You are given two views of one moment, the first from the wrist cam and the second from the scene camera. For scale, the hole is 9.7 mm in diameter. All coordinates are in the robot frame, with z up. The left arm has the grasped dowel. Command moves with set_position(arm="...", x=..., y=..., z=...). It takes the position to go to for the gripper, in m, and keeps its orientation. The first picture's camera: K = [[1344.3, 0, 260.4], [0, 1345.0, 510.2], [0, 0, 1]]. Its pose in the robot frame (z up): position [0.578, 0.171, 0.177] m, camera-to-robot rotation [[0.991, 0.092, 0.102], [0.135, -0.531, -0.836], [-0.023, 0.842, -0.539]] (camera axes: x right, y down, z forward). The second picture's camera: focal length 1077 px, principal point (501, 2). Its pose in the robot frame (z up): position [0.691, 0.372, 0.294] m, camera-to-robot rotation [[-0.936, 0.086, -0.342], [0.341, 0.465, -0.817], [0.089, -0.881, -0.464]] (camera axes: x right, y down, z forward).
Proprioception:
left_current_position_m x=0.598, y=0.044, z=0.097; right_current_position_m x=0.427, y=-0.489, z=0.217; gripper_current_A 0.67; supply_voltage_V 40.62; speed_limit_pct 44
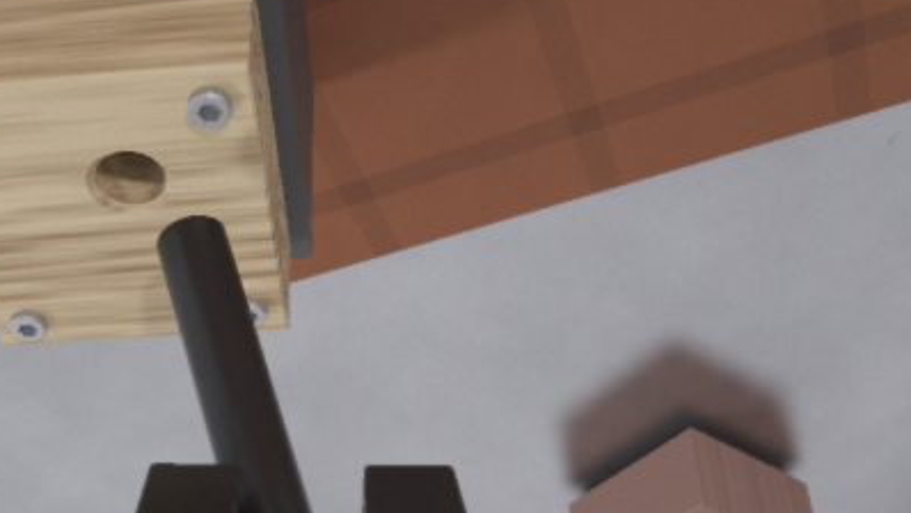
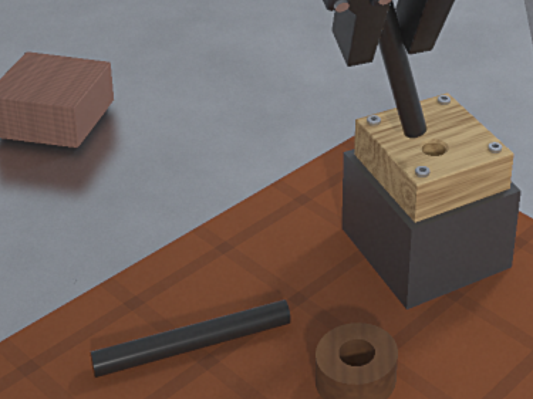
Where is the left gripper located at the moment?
x=0.598, y=0.044, z=0.097
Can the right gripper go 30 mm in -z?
set_position(arm="right", x=0.427, y=-0.489, z=0.187)
